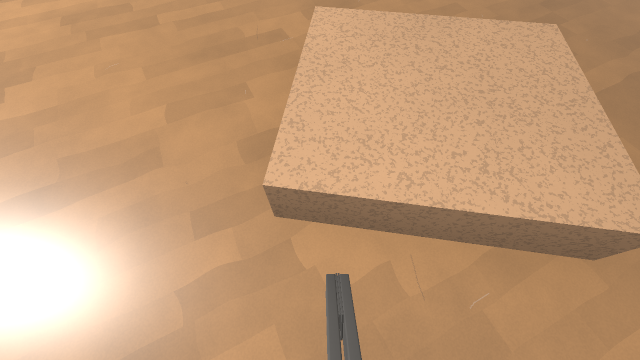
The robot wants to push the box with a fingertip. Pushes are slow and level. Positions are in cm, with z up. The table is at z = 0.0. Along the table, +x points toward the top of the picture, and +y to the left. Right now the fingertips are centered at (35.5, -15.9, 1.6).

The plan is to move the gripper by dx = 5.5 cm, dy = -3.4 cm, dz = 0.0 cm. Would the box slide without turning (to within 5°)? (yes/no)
yes
